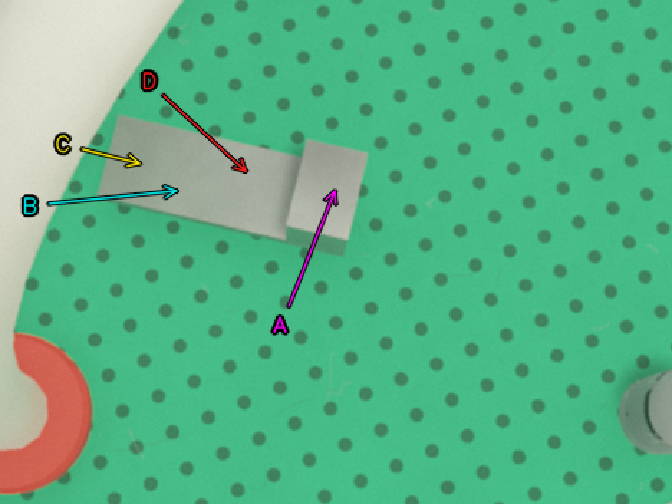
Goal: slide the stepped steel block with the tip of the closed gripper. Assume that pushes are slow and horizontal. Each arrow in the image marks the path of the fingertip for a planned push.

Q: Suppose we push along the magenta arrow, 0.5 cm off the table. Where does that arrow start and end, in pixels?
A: From (288, 306) to (334, 191)

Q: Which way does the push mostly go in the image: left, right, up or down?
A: up

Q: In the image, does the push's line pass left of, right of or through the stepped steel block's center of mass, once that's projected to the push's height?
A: Right of it

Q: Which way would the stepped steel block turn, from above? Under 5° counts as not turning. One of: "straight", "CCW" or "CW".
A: CCW
